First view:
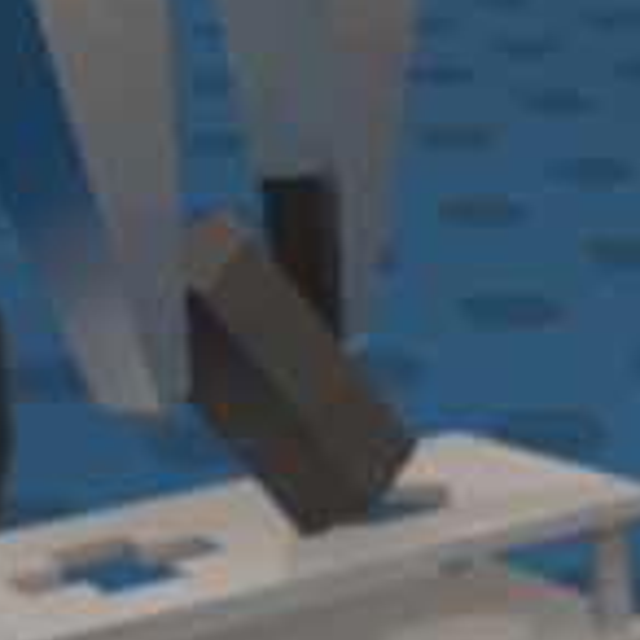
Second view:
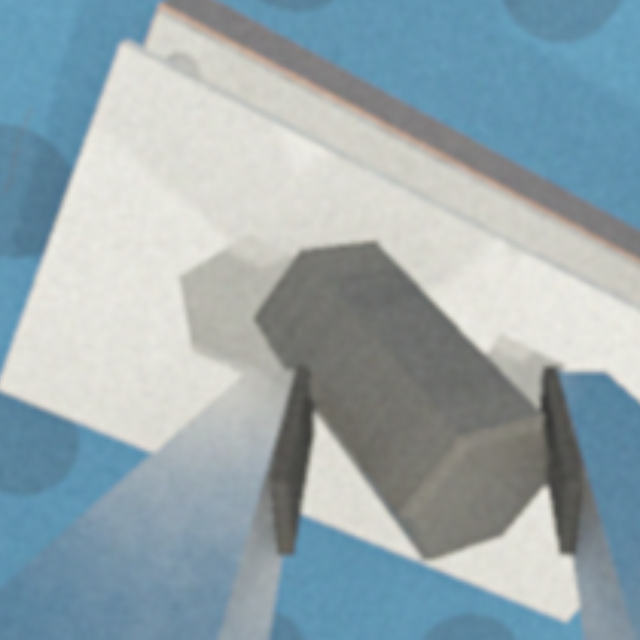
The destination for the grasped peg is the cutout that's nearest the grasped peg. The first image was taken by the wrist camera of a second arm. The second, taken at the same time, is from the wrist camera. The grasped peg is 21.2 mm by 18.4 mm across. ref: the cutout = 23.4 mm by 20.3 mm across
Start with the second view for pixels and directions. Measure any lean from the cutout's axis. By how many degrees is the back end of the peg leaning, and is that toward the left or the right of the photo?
34°, toward the right.

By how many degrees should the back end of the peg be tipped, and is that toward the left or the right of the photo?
34°, toward the left.

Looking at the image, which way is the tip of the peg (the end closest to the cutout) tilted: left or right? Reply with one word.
left

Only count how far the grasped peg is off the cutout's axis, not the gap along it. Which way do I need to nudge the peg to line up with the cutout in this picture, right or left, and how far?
Left, 8 mm

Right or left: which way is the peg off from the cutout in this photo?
It's off to the right.

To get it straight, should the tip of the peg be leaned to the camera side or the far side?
Lean it 2° to the far side.

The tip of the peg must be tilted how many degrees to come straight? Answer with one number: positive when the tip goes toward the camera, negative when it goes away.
-2°

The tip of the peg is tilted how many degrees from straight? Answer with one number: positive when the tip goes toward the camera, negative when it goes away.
+2°

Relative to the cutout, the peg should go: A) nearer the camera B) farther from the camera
B

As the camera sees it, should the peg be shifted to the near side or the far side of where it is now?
the far side

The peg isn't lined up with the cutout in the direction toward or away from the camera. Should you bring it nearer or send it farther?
Farther

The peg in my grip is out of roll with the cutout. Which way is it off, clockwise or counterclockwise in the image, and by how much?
Counterclockwise, by 18°.

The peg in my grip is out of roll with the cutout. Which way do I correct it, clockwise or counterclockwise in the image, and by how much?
Clockwise, by 18°.

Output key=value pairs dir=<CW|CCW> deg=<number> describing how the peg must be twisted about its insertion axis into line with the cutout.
dir=CW deg=18
